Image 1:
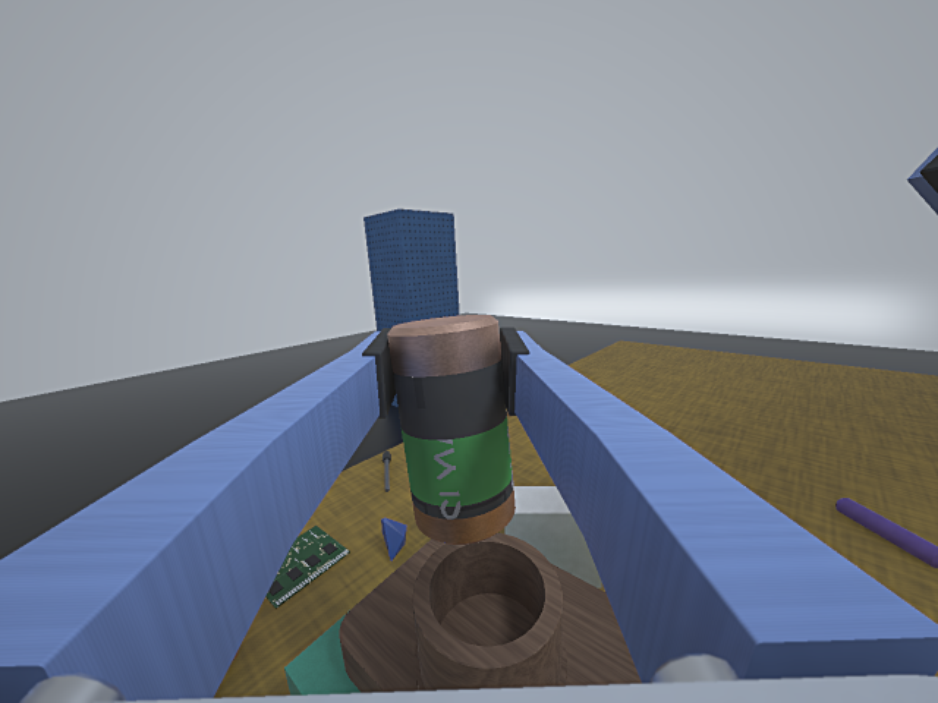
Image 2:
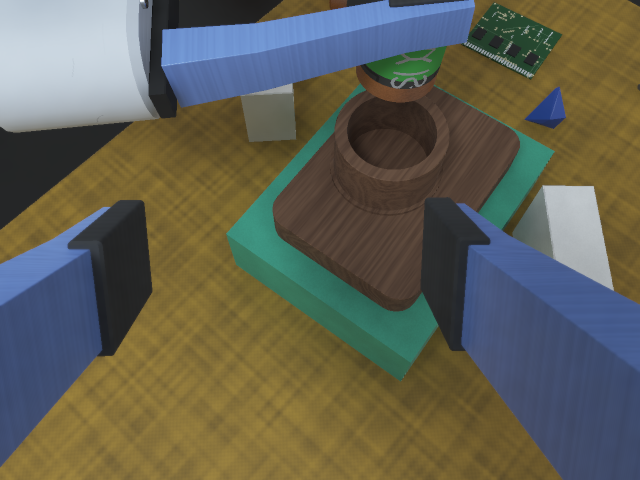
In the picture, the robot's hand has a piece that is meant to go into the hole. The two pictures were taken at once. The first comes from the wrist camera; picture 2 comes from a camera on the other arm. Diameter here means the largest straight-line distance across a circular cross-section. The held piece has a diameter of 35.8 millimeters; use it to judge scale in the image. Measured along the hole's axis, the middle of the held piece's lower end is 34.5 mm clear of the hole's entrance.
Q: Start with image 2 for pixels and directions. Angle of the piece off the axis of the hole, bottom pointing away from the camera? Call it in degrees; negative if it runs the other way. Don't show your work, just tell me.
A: -4
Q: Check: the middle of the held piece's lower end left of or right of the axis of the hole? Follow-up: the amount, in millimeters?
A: 3.0 mm left
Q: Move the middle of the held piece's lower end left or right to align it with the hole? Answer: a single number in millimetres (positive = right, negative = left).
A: 3.0
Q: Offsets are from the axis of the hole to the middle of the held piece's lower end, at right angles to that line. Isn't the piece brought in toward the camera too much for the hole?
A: No
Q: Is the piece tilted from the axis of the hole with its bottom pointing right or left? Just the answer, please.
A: Left
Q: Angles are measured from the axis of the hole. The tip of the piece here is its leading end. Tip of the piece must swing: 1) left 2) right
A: 2
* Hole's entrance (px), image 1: (486, 585)
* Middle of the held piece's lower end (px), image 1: (465, 512)
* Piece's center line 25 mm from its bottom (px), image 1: (457, 447)
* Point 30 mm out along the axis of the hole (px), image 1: (483, 519)
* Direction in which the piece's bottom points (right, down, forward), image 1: [0.11, 0.98, 0.17]
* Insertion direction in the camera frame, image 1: [0.05, 0.97, 0.24]
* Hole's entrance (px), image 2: (392, 131)
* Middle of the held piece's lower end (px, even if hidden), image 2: (395, 74)
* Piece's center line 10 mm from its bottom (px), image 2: (399, 58)
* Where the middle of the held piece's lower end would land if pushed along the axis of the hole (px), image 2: (387, 121)
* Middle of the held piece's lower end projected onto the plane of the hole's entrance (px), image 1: (470, 590)
